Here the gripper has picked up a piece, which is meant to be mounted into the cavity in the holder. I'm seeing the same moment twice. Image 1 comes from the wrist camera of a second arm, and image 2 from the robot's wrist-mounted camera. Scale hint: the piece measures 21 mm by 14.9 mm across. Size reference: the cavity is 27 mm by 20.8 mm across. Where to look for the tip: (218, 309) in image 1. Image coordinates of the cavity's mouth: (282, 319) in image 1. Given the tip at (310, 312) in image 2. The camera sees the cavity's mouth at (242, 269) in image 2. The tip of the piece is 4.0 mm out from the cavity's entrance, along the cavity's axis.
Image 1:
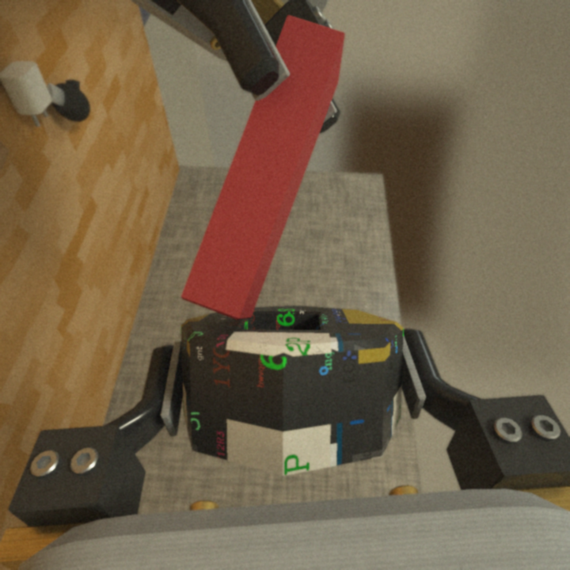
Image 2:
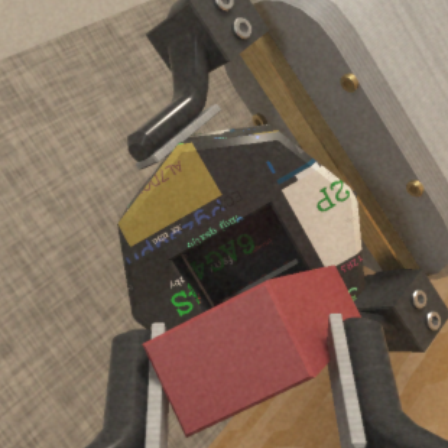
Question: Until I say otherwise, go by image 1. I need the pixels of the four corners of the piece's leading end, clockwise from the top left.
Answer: (182, 299), (203, 301), (248, 318), (236, 319)

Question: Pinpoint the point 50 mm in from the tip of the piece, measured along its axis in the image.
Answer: (284, 133)

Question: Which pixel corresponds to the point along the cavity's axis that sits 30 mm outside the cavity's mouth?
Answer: (282, 211)

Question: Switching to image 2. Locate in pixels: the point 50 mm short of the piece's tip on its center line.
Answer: (263, 338)

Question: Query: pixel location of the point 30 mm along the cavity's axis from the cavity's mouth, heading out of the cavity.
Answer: (250, 308)

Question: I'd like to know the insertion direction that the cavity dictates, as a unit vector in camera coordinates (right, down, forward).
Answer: [-0.06, -0.21, 0.98]

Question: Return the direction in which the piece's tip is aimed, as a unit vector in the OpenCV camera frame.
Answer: [0.24, 0.01, 0.97]

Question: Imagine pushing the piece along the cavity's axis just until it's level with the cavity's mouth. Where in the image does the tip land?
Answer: (307, 307)

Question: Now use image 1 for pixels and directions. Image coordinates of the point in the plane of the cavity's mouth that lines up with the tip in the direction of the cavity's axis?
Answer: (218, 324)

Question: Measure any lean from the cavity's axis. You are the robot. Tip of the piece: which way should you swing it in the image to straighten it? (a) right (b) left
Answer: a

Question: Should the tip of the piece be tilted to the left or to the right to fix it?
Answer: The tip should be tilted to the right.

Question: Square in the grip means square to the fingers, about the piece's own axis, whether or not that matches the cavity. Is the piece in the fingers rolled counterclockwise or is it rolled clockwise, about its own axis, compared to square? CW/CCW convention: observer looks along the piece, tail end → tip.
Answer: counterclockwise

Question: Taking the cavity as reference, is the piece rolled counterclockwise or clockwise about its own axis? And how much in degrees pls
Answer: clockwise, 1 degree

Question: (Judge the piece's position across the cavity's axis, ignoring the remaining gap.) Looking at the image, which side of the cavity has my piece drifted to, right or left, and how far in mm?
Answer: Left, 17.3 mm

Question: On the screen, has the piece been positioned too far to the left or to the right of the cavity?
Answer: It has been positioned too far to the left.

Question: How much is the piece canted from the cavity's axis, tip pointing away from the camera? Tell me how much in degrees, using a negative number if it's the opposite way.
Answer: -6

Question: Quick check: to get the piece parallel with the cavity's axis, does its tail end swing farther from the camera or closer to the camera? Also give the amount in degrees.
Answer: closer, 6 degrees

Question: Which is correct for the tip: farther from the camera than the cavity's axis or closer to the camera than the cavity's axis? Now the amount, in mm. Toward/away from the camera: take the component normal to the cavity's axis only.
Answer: closer, 6.7 mm

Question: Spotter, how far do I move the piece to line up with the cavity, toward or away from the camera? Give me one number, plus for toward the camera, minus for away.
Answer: -6.7 mm
